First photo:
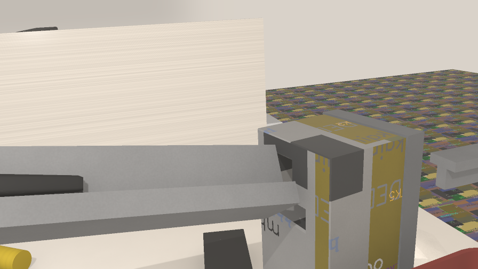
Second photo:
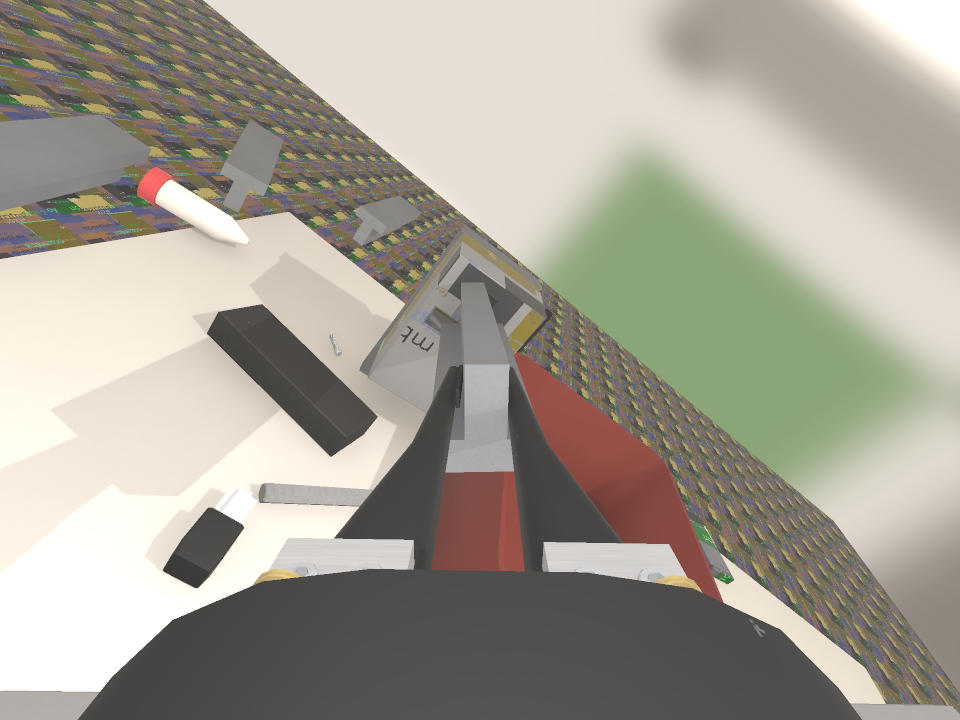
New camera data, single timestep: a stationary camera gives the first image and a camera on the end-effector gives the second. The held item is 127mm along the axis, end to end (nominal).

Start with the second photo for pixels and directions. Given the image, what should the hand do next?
Swing the held item's tail end 2 degrees left and 11 degrees away from the camera, pivoting on its leading end. Twist it 36 degrees clockwise, as seen from its tail end. Move the held item 2.5 mm left and 5.0 mm away from the camera. Then guide it straight in.
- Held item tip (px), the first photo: (275, 179)
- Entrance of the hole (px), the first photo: (283, 187)
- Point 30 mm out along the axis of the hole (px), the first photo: (230, 203)
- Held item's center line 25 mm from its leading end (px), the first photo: (229, 181)
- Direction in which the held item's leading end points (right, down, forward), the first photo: [0.89, 0.01, 0.45]
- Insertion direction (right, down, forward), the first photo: [0.87, -0.18, 0.46]
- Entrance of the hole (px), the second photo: (467, 317)
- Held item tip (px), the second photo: (472, 312)
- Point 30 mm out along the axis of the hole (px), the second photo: (464, 343)
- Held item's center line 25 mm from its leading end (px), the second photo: (473, 324)
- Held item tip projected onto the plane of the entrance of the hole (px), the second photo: (472, 309)
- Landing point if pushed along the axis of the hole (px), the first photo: (282, 177)

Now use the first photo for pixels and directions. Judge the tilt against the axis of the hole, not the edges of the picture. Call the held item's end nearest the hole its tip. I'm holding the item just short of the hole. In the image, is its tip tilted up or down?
Down

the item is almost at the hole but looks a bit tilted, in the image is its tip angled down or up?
its tip is angled down.
